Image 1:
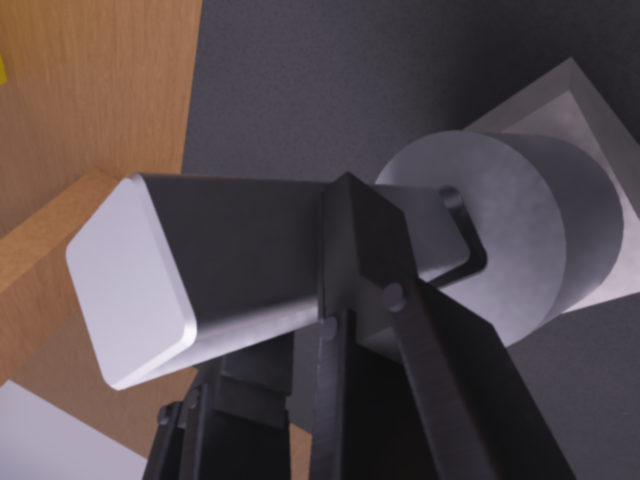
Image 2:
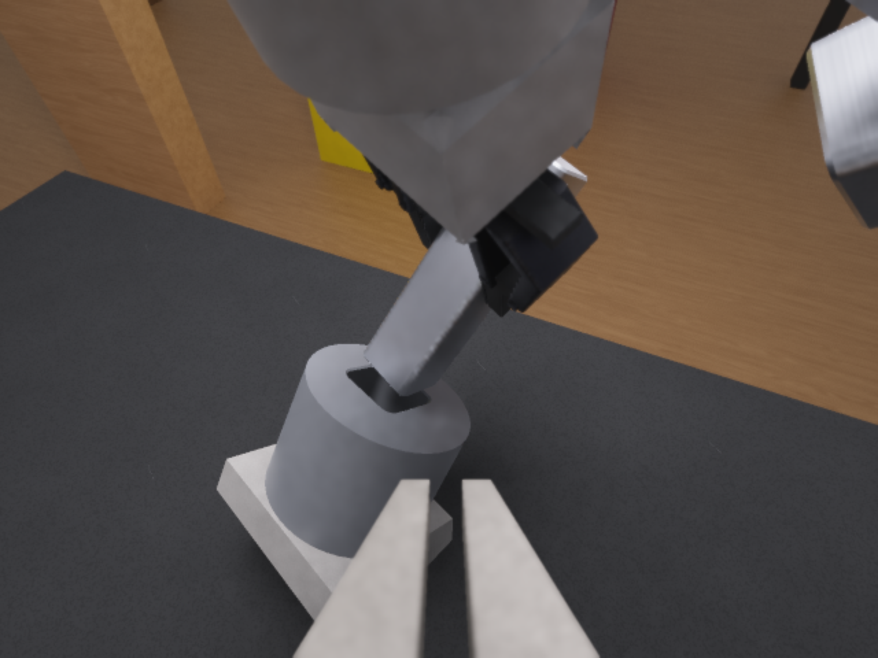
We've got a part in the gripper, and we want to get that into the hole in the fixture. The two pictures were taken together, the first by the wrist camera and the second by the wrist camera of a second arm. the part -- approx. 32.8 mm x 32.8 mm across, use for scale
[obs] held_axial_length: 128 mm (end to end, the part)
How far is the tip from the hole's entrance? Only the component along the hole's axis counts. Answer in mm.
10.2 mm
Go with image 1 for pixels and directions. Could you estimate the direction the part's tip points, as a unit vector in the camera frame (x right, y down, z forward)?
[0.60, -0.07, 0.79]
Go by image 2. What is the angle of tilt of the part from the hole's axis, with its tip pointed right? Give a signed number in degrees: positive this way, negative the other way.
-8.3
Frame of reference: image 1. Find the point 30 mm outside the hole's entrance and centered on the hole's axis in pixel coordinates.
x=390, y=252
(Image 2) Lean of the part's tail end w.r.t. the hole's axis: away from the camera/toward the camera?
Toward
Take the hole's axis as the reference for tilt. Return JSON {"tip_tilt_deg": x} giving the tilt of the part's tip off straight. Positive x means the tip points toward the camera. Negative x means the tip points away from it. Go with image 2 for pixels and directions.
{"tip_tilt_deg": -5.7}
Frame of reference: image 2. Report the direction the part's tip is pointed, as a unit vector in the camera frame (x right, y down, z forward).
[-0.52, 0.73, 0.44]
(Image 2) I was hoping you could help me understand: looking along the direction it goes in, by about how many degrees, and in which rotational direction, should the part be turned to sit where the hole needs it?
4.2° clockwise
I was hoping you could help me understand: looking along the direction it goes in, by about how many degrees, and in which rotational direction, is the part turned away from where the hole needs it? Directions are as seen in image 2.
4.2° counterclockwise
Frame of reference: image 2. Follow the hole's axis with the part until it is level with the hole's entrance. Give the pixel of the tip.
x=392, y=385
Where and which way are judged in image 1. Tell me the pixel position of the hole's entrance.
x=435, y=241
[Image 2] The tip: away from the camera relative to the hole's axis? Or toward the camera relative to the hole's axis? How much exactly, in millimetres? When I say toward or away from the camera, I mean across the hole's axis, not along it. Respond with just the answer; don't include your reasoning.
Away, 1.9 mm
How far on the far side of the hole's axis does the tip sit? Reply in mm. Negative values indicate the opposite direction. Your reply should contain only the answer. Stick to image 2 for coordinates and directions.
1.9
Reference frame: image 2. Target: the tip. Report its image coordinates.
x=399, y=369
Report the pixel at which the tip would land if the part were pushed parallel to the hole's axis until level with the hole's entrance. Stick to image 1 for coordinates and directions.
x=433, y=236
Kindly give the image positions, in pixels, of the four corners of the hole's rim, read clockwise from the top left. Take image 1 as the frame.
x=388, y=219, x=452, y=182, x=491, y=266, x=420, y=294
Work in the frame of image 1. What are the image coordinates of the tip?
x=419, y=239
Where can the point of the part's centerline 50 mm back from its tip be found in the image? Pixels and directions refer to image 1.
x=350, y=250
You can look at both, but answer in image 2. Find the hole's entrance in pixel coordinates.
x=389, y=385
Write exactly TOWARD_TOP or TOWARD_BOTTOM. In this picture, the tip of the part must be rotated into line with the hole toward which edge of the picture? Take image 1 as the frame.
TOWARD_TOP
